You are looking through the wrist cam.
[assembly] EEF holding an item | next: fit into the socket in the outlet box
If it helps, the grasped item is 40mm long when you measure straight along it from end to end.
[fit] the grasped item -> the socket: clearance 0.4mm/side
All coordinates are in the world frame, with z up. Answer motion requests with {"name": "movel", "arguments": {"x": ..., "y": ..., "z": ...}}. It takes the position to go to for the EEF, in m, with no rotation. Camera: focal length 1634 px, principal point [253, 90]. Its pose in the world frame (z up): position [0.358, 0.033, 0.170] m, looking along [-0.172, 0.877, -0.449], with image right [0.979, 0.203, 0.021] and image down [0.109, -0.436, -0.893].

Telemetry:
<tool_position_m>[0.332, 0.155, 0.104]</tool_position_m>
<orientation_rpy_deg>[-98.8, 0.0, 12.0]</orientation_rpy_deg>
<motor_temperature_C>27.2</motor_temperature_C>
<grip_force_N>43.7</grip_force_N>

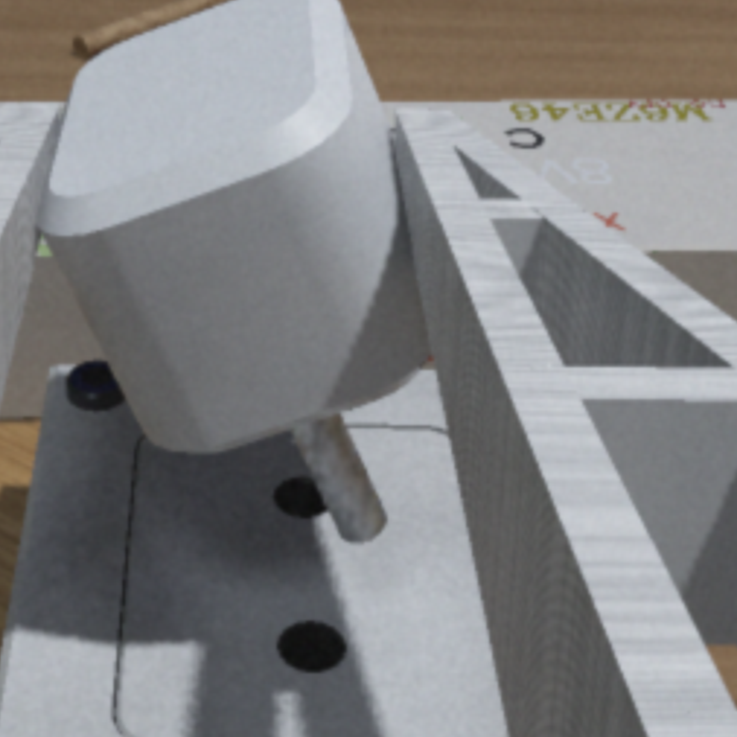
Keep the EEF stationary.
{"name": "movel", "arguments": {"x": 0.332, "y": 0.155, "z": 0.104}}
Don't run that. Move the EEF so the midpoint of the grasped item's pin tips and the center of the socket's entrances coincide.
{"name": "movel", "arguments": {"x": 0.328, "y": 0.151, "z": 0.095}}
